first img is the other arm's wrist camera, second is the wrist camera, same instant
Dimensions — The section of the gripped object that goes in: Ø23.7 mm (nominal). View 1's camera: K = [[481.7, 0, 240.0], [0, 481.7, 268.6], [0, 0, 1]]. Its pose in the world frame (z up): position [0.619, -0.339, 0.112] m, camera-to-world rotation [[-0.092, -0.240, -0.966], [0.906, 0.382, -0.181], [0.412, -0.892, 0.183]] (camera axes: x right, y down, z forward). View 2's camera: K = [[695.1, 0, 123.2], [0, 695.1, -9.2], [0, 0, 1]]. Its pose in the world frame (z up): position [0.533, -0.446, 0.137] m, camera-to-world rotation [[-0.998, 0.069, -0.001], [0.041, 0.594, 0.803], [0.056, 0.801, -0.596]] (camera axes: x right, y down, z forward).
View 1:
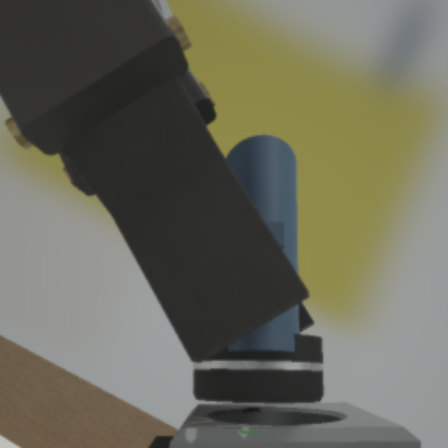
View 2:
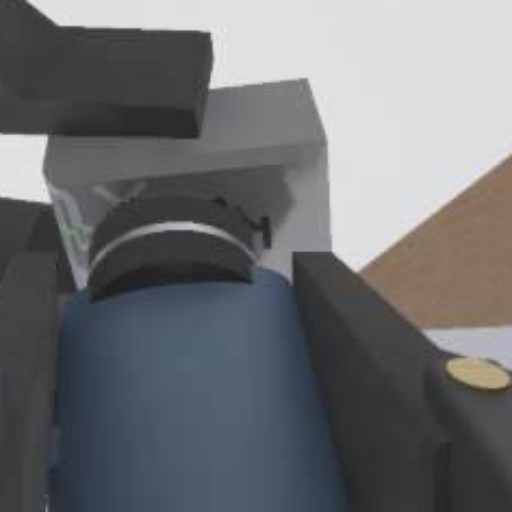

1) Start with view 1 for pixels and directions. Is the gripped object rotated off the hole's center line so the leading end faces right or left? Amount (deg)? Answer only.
1 deg left
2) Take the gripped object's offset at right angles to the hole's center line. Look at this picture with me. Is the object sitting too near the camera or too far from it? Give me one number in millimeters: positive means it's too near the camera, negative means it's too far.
+0.6 mm
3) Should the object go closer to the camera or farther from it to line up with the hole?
Farther
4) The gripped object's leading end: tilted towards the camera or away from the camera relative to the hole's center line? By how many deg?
3 deg towards
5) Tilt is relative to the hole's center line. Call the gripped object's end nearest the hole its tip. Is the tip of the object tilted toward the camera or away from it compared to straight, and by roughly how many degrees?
Toward the camera, 3°
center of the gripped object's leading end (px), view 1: [257, 400]
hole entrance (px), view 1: [275, 415]
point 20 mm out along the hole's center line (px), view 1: [274, 305]
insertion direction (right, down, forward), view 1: [0.00, 0.99, -0.17]
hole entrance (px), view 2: [175, 251]
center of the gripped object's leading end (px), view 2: [170, 250]
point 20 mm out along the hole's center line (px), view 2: [180, 381]
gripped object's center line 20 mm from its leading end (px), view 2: [182, 388]
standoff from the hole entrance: 2.7 mm
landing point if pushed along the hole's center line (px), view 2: [169, 236]
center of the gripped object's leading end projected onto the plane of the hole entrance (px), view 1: [257, 415]
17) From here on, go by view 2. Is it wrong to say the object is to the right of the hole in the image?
Yes
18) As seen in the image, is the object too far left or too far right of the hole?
Too far left
